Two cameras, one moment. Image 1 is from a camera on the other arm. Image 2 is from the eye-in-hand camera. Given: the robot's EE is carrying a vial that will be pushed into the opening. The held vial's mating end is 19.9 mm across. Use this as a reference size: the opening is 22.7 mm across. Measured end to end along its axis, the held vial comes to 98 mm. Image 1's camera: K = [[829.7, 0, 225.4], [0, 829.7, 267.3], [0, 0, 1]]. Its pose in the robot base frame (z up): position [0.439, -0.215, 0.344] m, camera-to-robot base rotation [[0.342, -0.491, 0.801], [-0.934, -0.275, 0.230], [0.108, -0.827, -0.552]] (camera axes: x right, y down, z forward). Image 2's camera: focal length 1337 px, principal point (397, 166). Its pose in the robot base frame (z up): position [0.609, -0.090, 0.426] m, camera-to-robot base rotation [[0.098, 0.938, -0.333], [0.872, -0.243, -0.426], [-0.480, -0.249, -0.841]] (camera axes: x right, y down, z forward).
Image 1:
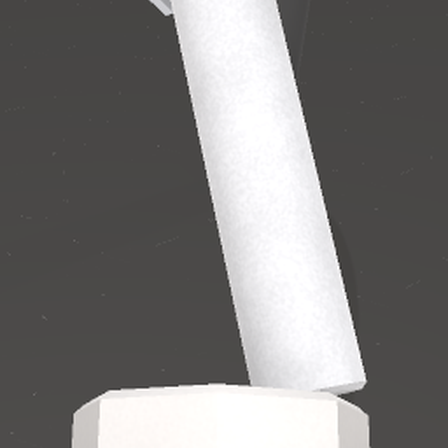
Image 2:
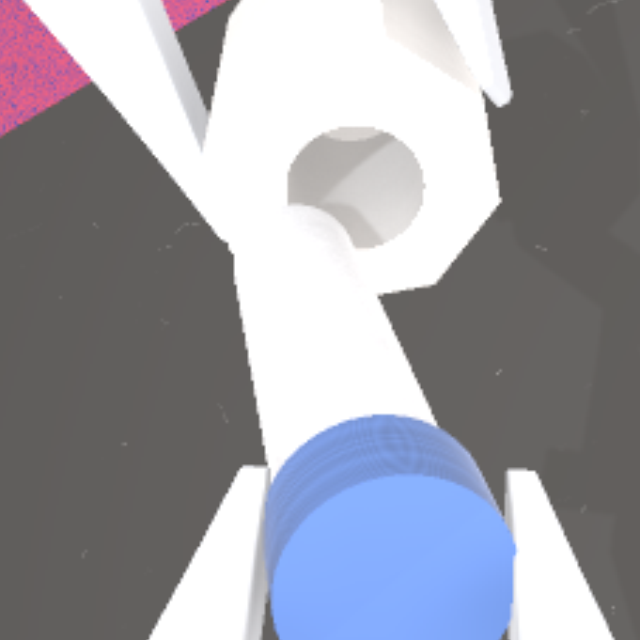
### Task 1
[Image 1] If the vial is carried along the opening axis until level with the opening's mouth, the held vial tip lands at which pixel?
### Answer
(312, 411)
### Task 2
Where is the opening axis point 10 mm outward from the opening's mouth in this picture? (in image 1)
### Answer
(225, 349)
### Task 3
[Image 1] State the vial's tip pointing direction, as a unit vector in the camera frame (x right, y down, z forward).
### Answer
[0.20, 0.96, -0.21]
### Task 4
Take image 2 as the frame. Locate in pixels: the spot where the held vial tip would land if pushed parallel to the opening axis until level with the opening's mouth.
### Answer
(294, 254)
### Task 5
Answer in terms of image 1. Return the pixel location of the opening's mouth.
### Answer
(224, 407)
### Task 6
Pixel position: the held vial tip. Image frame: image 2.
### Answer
(293, 261)
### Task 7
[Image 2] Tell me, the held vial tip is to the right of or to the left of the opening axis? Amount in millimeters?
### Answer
10 mm left
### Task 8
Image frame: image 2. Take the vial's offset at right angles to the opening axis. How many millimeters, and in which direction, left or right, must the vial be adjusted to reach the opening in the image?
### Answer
10 mm, right
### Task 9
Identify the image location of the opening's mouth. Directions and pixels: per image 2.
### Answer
(355, 189)
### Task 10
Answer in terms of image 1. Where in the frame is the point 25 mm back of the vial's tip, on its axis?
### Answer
(281, 262)
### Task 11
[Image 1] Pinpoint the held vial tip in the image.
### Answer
(311, 399)
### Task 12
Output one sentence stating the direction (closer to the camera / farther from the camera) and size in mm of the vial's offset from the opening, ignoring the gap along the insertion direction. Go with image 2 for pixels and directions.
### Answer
The vial is 12 mm farther from the camera.
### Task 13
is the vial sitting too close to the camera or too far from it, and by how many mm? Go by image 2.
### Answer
too far from the camera, 12 mm
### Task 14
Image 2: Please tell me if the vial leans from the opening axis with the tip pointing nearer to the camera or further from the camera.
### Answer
Further
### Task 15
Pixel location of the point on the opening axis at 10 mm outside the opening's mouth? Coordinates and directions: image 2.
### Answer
(356, 217)
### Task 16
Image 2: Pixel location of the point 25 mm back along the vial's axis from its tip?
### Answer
(310, 315)
